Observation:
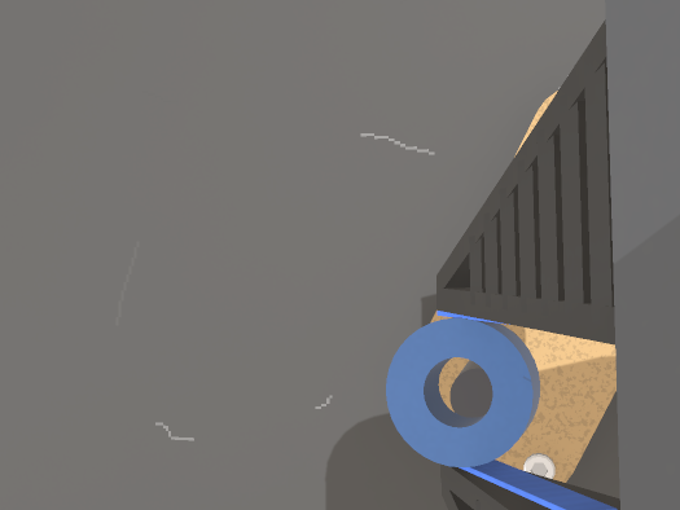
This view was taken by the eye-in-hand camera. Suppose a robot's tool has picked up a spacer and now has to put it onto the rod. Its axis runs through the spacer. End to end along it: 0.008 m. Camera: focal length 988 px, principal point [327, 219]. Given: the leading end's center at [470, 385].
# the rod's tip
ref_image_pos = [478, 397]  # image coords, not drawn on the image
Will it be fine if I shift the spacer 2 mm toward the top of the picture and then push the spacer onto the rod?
Not yet. That move goes the wrong way. Tilt the spacer's tail end 5 degrees right and 2 degrees toward the bottom of the picture, pivoting on its leading end. Move the spacer 2 mm toward the bottom of the picture. Then guide it straight on.
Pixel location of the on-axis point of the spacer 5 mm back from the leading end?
[463, 389]
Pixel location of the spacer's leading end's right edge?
[540, 387]
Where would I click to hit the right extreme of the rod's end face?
[507, 398]
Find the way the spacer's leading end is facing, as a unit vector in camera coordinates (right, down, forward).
[0.30, 0.07, 0.95]
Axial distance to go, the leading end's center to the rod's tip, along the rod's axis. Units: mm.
Hard to tell from nearly end-on: roughly 4 to 18 mm. A look from the side would settle it.
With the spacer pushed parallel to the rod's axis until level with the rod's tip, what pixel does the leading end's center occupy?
[475, 377]
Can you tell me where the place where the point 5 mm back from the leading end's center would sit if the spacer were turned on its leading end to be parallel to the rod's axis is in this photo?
[467, 391]
